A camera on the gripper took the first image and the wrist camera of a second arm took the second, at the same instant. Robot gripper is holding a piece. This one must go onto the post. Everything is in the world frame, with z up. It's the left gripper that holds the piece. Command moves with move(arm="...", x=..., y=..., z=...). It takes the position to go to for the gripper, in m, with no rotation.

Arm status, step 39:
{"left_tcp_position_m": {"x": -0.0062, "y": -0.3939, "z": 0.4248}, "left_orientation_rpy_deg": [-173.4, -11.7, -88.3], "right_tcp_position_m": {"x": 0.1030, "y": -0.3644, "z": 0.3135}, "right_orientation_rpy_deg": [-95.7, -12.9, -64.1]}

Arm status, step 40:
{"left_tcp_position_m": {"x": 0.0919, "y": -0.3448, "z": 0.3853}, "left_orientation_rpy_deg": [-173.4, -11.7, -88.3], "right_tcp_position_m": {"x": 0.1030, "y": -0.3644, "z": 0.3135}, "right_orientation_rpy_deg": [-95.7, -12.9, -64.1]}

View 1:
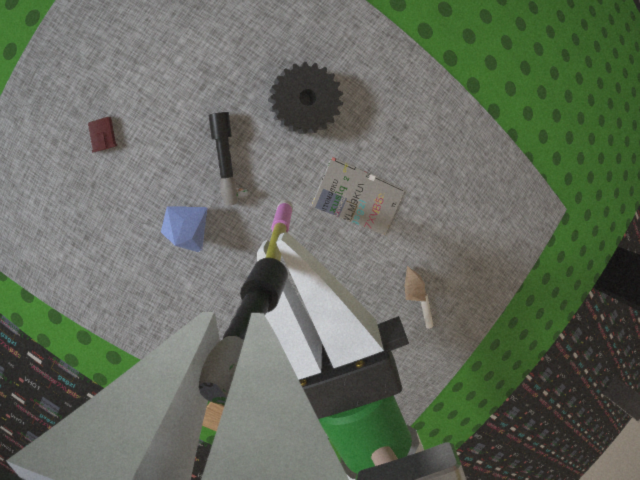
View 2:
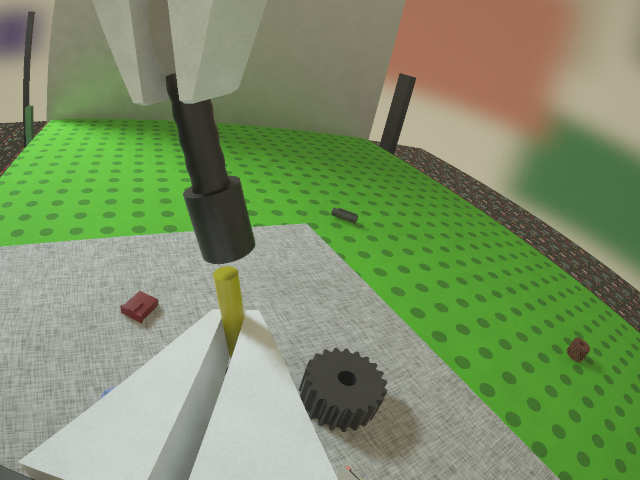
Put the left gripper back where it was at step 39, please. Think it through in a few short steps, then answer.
Now at {"x": 0.0919, "y": -0.3448, "z": 0.3853}
Move by {"x": -0.0981, "y": -0.0491, "z": 0.0395}
x: 0.0919 - 0.0981 = -0.0062
y: -0.3448 - 0.0491 = -0.3939
z: 0.3853 + 0.0395 = 0.4248
Answer: move(arm="left", x=-0.0062, y=-0.3939, z=0.4248)
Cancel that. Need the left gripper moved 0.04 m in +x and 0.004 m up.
move(arm="left", x=0.1319, y=-0.3448, z=0.3893)
